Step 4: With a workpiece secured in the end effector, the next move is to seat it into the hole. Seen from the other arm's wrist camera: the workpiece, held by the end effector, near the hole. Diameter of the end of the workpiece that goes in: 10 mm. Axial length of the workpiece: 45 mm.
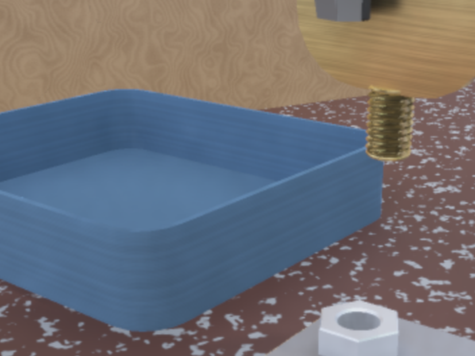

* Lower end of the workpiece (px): (387, 154)
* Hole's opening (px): (358, 319)
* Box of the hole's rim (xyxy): [337, 309, 380, 329]
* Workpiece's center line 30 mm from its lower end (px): (396, 10)
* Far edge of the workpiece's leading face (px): (387, 146)
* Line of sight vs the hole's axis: 63°
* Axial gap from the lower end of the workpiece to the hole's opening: 41.3 mm
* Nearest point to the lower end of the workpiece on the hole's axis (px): (366, 151)
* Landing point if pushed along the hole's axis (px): (378, 322)
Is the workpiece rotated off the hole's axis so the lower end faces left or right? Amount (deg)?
0°
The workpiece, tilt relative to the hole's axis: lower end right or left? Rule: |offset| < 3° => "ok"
ok
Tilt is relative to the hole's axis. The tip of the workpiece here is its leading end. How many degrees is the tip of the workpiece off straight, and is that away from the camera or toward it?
4°, away from the camera
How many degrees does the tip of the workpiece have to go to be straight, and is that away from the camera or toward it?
4°, toward the camera
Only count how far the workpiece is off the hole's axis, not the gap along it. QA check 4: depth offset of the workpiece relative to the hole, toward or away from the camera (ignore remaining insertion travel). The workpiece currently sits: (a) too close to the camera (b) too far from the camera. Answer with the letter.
a
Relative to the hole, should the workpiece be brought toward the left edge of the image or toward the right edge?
It should be brought toward the left edge.
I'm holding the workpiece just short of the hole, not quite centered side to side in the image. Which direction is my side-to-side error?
Rightward.
